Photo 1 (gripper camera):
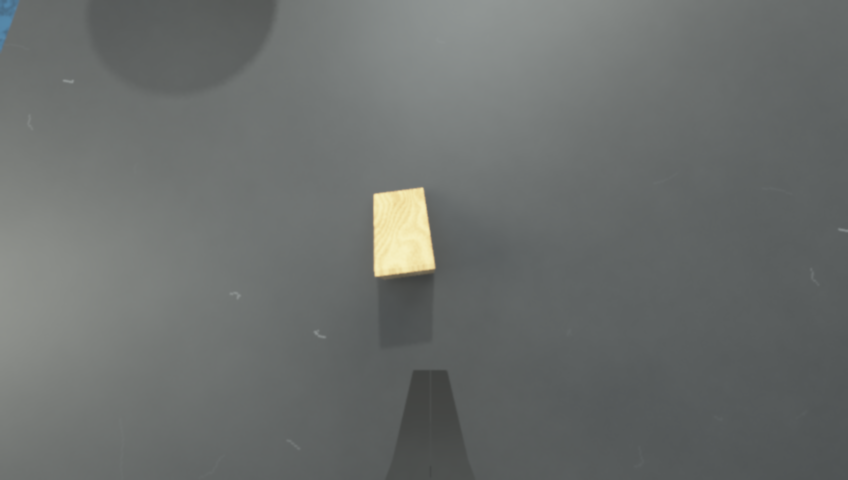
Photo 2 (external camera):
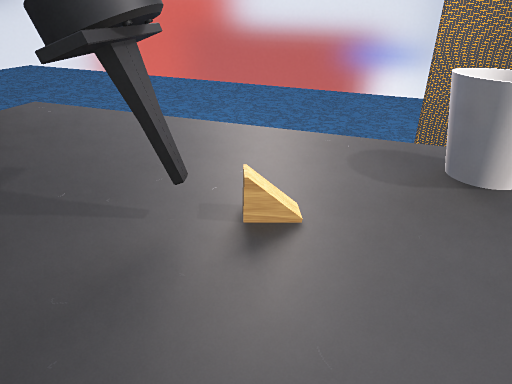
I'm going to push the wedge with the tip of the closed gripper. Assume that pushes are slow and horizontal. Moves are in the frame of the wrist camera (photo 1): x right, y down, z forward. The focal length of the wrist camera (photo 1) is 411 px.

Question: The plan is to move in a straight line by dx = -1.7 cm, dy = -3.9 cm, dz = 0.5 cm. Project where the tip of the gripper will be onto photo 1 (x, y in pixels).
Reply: (385, 268)

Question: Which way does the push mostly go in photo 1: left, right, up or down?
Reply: up

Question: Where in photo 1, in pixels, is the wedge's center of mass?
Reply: (403, 242)

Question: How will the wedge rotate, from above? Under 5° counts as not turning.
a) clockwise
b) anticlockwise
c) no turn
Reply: a

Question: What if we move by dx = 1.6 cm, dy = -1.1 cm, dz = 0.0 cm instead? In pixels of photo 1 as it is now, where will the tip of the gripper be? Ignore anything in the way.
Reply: (474, 347)
